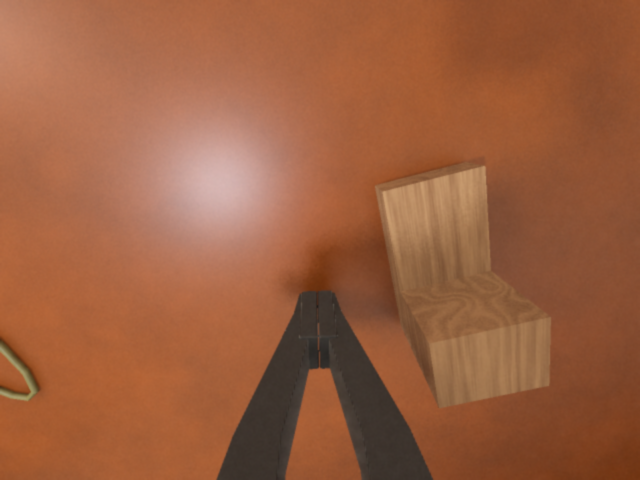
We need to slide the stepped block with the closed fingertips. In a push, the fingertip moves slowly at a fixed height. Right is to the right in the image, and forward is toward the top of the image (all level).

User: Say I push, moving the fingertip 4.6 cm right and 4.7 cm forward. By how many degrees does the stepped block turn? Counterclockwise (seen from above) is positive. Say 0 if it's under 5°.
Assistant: -32
